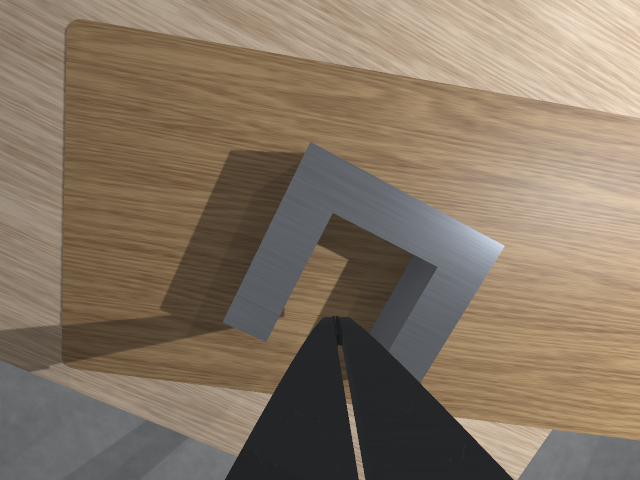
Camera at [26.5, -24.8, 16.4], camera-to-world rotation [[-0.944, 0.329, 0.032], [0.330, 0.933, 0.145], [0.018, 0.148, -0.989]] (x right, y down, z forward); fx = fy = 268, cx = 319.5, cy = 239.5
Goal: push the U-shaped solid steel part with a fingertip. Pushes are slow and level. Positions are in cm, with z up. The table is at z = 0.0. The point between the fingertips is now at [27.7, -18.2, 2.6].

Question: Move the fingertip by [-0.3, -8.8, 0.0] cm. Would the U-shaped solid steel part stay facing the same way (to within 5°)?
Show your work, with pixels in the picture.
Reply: The push goes from [335, 321] to [285, 161].
In the picture, it goes mostly up.
The center of mass is at [364, 262]. Projected to the push's height, it's at [367, 266].
The push's line passes left of the center of mass.
Pushing up, left of the center of mass, turns it clockwise.
Answer: No

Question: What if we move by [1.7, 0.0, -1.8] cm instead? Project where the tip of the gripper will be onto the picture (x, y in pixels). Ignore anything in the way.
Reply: [307, 317]

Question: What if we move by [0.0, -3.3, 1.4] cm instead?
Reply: [315, 273]
